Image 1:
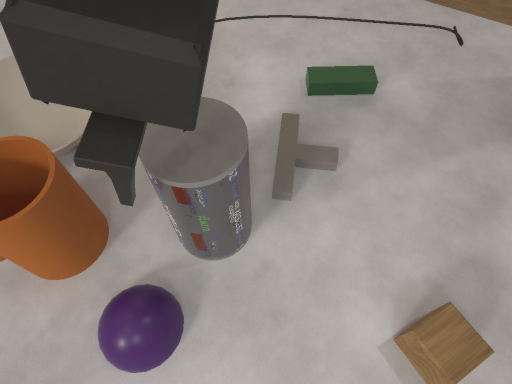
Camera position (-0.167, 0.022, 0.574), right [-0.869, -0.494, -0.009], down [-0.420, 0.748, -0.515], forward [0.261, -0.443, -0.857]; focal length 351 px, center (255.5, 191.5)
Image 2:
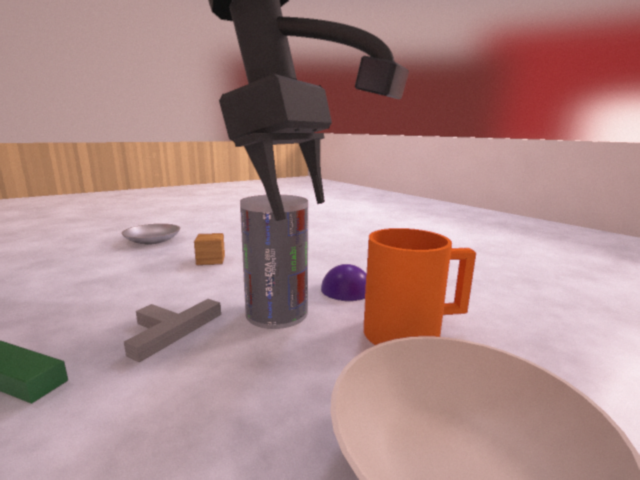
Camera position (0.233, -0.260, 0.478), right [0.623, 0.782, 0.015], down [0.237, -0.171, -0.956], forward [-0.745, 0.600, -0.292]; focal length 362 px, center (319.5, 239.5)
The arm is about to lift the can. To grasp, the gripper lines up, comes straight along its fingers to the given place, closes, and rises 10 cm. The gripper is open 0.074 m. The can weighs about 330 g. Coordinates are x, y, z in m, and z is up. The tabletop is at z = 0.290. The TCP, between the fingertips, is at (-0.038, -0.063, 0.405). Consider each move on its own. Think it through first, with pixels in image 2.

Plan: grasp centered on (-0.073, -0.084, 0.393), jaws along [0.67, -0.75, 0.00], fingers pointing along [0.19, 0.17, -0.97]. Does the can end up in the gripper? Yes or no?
Open fingertips: (252, 228) and (275, 211)
Their height above the table: 0.103 m
Way in: clear.
The fingers overlap it by 0.021 m from their tips.
Width at the pads: 0.063 m
Once gripped, the pads press on it about 15° from head-on.
Weight: about 330 g
Center of mass: (275, 259)
The pads can hold that.
Answer: Yes

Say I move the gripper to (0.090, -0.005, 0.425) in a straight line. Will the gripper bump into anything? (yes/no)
Path of the gripper's tip: (303, 210) to (463, 204)
Height above the table: 0.115 m to 0.135 m
Nothing is in the way.
Answer: no

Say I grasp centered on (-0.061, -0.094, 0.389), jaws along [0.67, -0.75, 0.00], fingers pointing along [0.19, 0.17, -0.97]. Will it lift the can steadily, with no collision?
Open fingertips: (247, 237) and (273, 217)
Their height above the table: 0.099 m
Way in: a finger hits the can at (264, 195).
Answer: No

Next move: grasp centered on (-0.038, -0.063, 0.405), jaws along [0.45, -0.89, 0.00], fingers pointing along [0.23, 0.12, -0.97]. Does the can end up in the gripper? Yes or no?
Open fingertips: (283, 219) and (319, 204)
Their height above the table: 0.115 m
Way in: clear.
The fingers overlap it by 0.009 m from their tips.
They meet a corner or a slope.
That's too steep for friction to hold.
Answer: No

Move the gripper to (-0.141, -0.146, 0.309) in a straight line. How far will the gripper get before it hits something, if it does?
Path of the gripper's tip: (303, 210) to (186, 289)
Height above the table: 0.115 m to 0.019 m
After 0.028 m, a finger hits the can at (293, 195).
Answer: About 0.028 m
